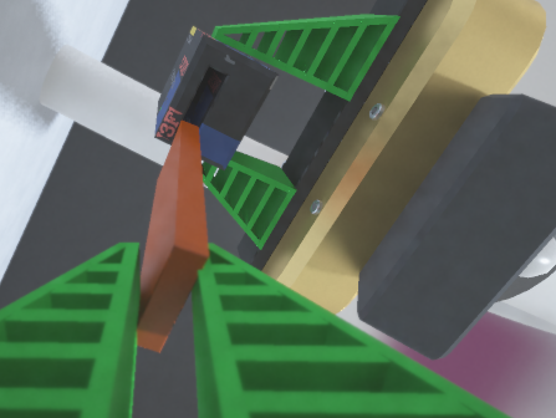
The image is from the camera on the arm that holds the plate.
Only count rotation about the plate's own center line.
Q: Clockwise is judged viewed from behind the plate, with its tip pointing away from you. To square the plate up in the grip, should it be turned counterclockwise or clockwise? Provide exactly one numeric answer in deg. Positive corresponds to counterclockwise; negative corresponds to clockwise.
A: 21

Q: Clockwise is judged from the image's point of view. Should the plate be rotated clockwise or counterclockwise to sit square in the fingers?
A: counterclockwise

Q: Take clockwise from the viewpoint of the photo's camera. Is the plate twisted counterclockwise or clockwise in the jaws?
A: clockwise
